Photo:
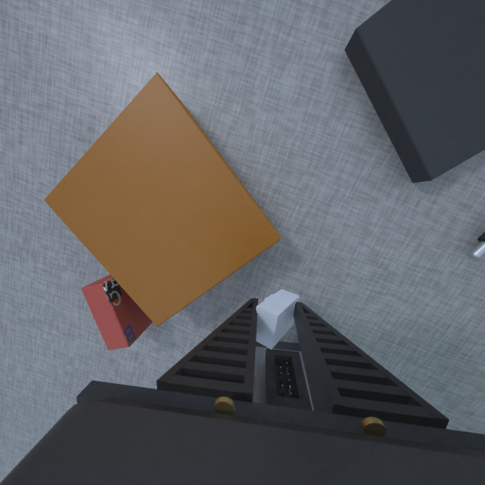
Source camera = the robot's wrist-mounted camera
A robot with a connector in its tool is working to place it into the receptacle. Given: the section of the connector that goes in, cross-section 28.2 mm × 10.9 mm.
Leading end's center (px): (274, 331)
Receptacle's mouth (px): (285, 374)
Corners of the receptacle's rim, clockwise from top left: (274, 354), (291, 356), (299, 398), (276, 395)
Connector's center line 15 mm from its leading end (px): (278, 307)
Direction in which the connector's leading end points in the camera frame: [-0.12, 0.96, 0.23]
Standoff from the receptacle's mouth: 28.3 mm
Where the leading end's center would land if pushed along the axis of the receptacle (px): (270, 374)
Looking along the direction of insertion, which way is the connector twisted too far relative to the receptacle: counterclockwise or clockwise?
clockwise
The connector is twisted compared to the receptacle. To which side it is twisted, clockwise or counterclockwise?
Clockwise
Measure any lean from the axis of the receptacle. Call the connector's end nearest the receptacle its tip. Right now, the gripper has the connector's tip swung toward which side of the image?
Left
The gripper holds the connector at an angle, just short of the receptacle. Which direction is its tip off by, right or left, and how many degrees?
Left, 5 degrees
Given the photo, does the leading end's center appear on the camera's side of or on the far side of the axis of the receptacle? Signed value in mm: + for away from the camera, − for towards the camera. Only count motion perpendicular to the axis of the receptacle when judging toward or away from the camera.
-2.5
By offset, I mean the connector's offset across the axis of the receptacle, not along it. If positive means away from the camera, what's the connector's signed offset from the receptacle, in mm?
-2.5 mm
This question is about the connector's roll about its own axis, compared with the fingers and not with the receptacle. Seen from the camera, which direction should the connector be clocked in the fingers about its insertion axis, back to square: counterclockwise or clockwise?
counterclockwise
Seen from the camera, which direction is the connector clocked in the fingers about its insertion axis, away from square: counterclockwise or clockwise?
clockwise
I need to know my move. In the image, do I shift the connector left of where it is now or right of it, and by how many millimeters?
Right of it, 8.4 mm
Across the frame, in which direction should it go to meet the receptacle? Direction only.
right
